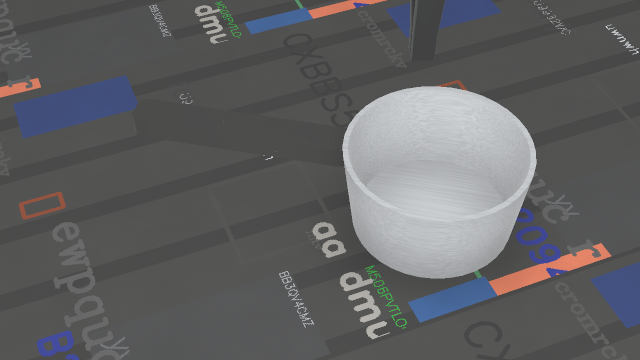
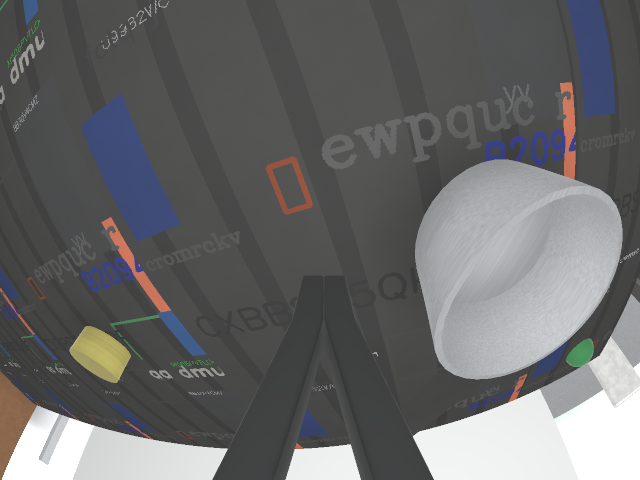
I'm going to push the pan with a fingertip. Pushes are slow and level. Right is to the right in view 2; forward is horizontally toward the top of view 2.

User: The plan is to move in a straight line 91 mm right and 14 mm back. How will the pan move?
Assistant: It slides along with almost no turn.

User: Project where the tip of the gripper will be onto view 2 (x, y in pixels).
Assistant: (504, 307)

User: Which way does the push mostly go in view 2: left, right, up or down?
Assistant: right

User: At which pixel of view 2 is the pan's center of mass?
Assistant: (500, 276)

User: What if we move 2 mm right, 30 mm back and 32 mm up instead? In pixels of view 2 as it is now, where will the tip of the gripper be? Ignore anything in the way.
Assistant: (329, 400)
